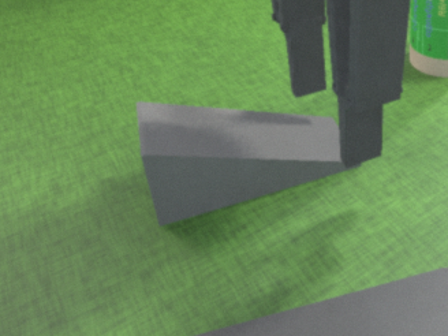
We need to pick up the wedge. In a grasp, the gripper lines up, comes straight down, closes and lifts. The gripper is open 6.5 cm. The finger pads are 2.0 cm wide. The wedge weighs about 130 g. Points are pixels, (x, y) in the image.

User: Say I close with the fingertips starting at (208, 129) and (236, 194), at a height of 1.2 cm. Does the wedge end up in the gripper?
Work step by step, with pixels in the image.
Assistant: Way in: clear.
The fingers overlap it by 2.5 cm from their tips.
Width at the pads: 5.1 cm
Once gripped, the pads press on it head-on.
Weight: about 130 g
Center of mass: (225, 153), 0.3 cm horizontally from the middle of where it's gripped
The pads can hold that.
Answer: Yes.
